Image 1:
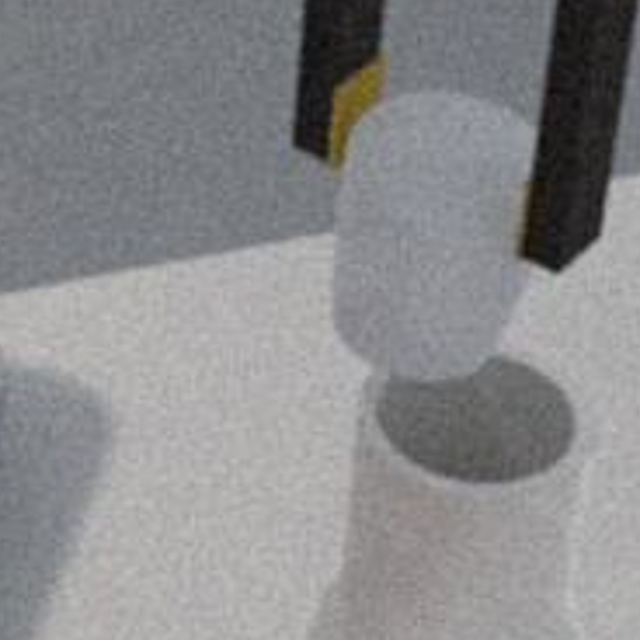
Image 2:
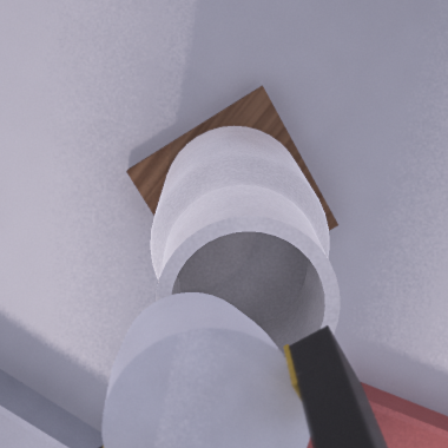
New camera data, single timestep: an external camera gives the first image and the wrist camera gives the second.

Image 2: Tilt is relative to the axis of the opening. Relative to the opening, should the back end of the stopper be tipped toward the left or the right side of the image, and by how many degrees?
Toward the left side, 6 degrees

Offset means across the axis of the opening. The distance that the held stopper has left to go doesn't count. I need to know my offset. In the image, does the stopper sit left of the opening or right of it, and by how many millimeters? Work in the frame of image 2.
Left of it, 11.4 mm

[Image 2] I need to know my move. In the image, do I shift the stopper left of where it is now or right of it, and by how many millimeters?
Right of it, 11.4 mm

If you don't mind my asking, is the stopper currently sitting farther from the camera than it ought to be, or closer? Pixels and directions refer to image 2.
farther

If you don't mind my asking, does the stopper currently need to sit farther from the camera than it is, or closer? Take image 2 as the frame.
closer

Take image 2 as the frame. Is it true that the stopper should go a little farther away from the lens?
No

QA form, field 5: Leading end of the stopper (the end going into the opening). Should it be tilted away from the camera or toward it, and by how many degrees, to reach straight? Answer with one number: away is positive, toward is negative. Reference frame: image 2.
-3°

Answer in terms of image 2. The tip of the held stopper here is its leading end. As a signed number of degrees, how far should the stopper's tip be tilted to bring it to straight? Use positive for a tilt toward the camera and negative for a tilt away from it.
+3°
